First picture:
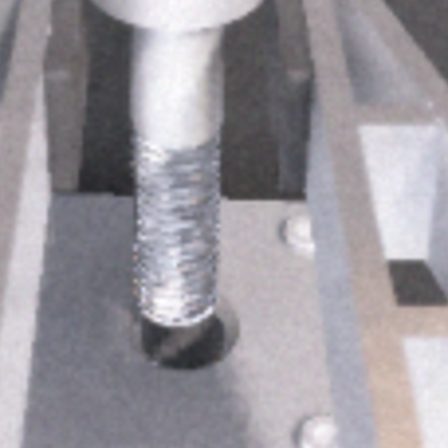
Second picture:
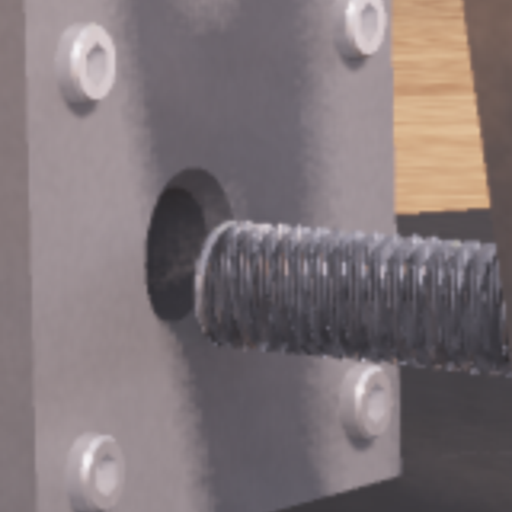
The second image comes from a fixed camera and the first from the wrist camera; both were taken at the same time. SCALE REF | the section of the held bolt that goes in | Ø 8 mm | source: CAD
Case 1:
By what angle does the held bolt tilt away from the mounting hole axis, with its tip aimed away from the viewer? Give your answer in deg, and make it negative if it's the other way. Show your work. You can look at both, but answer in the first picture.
If it were straight, the held bolt would be seen about 43° from end-on
It's seen about 45° from end-on
Its back end leans 45 - 43 = 2° away from the viewer, so its tip points toward the viewer
Final answer: -2
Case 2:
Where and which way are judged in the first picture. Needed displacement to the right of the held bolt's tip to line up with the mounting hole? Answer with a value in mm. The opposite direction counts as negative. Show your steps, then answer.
Tip at (176, 297), mounting hole at (182, 325)
Gap along the axis ≈ 1.8 mm
Pushed straight in, it lands at (176, 311)
Its miss has a component of 7.1 px to the left
Scale that way ≈ 10.56 px/mm
Offset = 7.1 / 10.56 = 0.7 mm
Final answer: 0.7
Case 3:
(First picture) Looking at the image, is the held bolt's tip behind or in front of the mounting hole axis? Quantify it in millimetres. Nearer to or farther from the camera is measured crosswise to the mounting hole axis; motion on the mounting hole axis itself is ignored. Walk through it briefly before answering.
The first picture: tip at (176, 297), mounting hole at (182, 325)
The second picture: tip at (222, 283), mounting hole at (191, 255)
Let g be the gap along the axis, d the offset away from the first picture's camera, and s the offset to the right in the first picture
s ≈ -0.7 mm
In the first picture it looks 2.4 mm out along the axis: 0.67 g + 0.75 d = 2.4
In the second picture it looks 1.6 mm across the axis (down is positive): 0.99 d + 0.12 s = 1.6
Solving: g = 1.7 mm, d = 1.7 mm
Final answer: behind, 1.7 mm
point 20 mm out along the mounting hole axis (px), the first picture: (190, 163)
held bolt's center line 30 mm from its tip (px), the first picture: (177, 33)
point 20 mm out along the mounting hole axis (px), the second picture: (480, 271)
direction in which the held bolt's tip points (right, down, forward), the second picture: [-0.83, -0.05, 0.56]
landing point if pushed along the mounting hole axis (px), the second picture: (197, 281)
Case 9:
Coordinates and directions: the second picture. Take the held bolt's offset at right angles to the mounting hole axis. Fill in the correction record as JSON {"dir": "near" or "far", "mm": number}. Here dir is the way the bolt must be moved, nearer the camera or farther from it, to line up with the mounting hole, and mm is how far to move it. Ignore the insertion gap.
{"dir": "near", "mm": 0.9}
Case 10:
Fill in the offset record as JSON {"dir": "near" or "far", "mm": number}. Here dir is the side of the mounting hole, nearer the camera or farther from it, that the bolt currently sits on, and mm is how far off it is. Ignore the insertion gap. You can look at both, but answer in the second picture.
{"dir": "far", "mm": 0.9}
